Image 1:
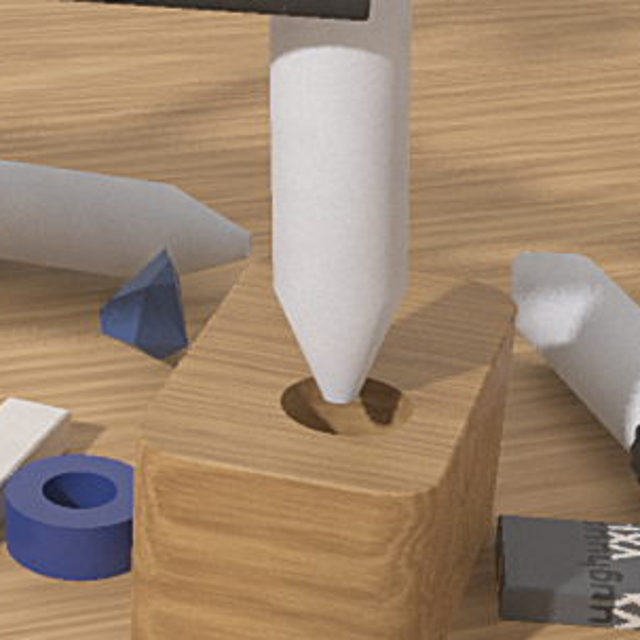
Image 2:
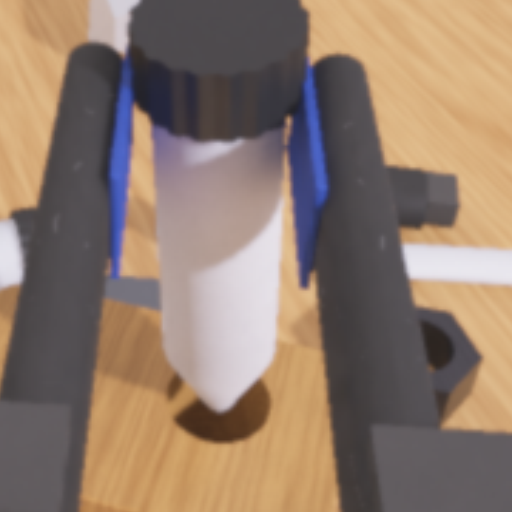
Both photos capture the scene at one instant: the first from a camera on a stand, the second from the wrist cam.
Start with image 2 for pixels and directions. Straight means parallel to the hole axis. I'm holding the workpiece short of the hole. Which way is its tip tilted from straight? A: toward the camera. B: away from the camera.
B

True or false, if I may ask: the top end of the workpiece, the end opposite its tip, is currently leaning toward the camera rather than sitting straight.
True

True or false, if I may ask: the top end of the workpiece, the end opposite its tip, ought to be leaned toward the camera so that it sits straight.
False

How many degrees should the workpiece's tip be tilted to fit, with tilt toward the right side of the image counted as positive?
-4°

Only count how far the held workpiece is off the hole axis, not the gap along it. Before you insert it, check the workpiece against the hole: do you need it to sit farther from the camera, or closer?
Farther
